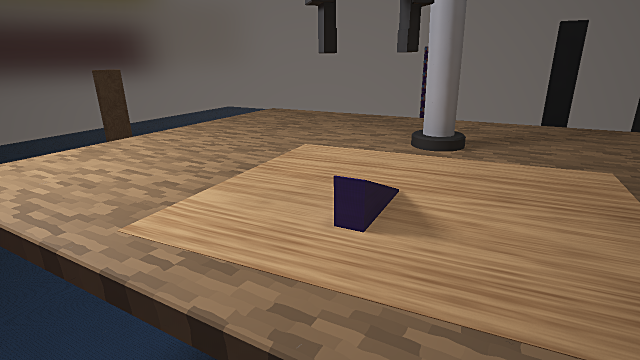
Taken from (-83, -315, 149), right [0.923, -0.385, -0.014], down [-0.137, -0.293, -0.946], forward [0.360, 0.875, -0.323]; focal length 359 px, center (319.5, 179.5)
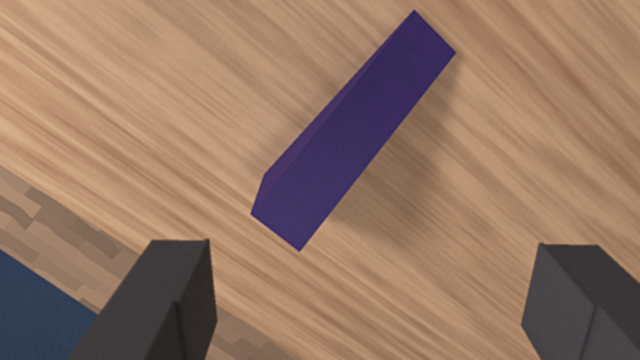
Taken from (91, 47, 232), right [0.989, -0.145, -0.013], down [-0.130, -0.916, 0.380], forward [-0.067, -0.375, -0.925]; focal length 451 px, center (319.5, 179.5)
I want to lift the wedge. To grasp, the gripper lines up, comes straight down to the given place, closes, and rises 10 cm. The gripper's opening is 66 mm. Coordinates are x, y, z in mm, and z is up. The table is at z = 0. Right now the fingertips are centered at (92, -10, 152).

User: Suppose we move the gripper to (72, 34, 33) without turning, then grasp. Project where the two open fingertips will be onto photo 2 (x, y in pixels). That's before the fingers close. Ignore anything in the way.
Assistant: (208, 34) and (365, 35)

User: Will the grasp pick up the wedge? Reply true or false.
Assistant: false

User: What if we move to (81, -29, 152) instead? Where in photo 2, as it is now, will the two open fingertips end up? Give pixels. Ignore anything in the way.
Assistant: (185, 355) and (475, 359)

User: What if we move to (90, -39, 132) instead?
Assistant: (247, 327) and (487, 330)

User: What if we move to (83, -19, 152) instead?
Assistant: (180, 318) and (482, 322)

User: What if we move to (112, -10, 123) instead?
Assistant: (309, 208) and (556, 211)
